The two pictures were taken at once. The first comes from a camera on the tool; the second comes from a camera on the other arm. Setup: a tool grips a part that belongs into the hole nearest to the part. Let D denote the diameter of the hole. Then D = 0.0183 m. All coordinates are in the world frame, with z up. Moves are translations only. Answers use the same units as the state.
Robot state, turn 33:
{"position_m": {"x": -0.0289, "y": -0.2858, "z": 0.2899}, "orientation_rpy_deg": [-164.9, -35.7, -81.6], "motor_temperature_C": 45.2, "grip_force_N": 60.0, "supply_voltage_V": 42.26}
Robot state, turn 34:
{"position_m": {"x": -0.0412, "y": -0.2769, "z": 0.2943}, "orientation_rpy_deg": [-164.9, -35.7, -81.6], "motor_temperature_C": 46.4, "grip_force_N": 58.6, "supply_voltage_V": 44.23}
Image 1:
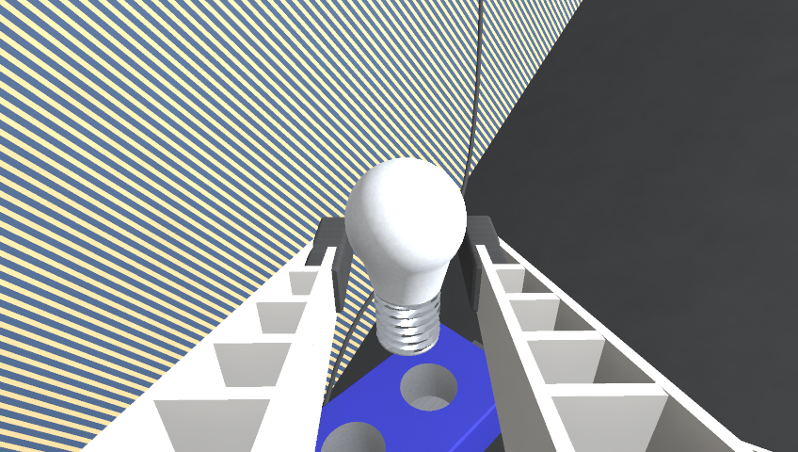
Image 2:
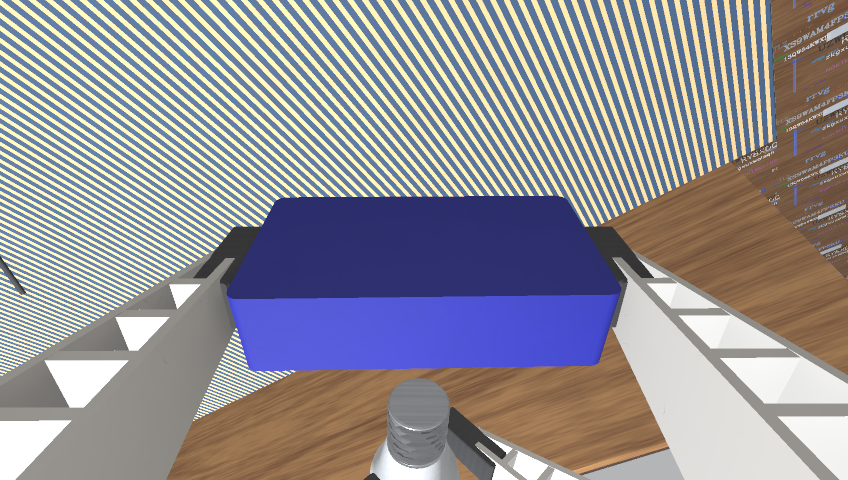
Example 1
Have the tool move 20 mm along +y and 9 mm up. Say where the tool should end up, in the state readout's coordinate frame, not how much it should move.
{"x": -0.0412, "y": -0.2569, "z": 0.3033}
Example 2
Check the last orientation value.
[-164.9, -35.7, -81.6]
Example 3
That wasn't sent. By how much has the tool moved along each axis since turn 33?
{"x": -0.0123, "y": 0.0089, "z": 0.0044}
